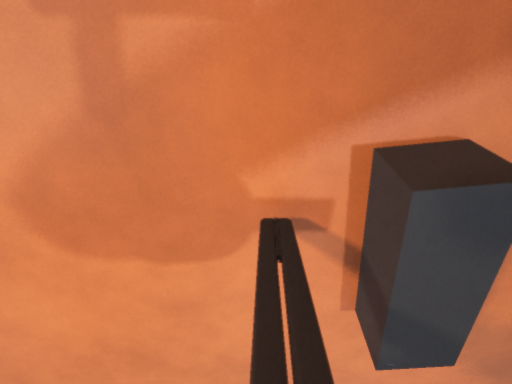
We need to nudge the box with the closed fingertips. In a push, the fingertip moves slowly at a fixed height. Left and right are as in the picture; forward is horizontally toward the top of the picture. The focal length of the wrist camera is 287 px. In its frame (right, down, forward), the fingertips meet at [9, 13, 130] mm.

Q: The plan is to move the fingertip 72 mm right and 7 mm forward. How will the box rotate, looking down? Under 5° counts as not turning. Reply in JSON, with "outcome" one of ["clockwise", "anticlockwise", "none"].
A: {"outcome": "clockwise"}

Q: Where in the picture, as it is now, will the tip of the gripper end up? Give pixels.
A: [440, 208]

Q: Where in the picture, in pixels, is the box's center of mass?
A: [417, 266]

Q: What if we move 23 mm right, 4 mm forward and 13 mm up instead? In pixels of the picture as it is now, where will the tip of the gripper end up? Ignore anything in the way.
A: [334, 233]
